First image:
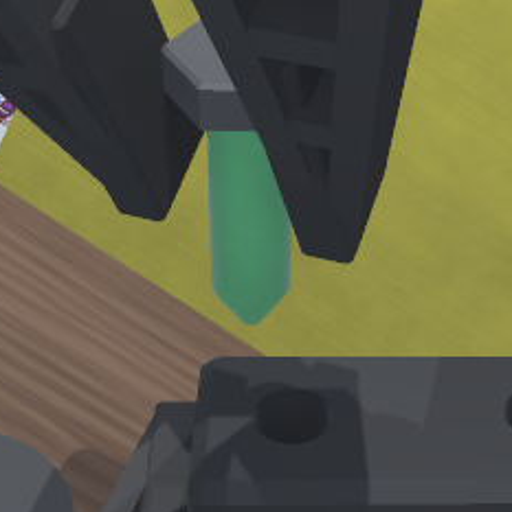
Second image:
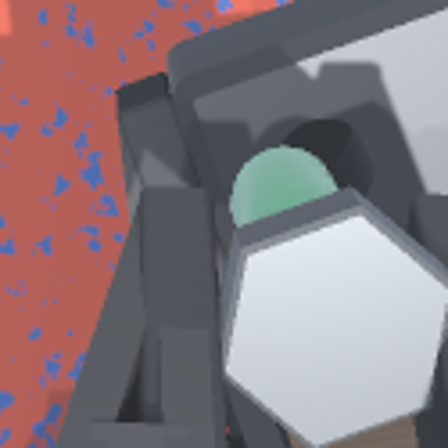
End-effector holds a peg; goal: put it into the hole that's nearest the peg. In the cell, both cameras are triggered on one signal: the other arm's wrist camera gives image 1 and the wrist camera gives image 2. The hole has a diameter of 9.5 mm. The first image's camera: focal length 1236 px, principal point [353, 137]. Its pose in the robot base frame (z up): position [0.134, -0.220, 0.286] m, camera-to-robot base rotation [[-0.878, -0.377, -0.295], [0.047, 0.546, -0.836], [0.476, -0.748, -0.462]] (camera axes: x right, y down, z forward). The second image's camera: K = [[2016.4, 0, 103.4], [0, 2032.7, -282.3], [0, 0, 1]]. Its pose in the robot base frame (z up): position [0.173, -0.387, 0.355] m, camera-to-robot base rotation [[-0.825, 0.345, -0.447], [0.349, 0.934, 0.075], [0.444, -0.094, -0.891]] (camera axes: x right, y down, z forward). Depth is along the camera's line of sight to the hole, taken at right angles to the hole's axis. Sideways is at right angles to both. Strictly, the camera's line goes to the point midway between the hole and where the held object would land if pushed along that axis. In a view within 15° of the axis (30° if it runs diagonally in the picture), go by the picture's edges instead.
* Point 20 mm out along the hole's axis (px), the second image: [352, 230]
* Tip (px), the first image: [251, 317]
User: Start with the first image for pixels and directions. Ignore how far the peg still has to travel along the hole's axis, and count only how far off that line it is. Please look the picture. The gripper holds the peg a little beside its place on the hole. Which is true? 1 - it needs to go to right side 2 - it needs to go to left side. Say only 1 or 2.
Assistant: 1
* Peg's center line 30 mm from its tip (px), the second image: [325, 300]
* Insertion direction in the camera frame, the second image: [-0.01, -0.04, 1.00]
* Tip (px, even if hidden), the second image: [276, 179]
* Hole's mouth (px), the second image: [325, 167]
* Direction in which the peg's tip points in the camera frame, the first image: [-0.04, 0.84, 0.55]
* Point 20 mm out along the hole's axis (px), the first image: [291, 282]
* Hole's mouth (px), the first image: [292, 415]
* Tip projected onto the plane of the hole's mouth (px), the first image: [253, 392]
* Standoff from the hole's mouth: 11.8 mm
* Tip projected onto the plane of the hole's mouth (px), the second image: [264, 146]
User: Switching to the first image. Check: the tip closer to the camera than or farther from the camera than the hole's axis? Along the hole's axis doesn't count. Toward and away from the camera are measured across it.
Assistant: Farther
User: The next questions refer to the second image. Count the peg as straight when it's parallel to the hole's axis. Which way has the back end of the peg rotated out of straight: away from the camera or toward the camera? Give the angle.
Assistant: Away from the camera, 2°
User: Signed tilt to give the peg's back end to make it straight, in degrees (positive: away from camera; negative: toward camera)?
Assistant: -2°
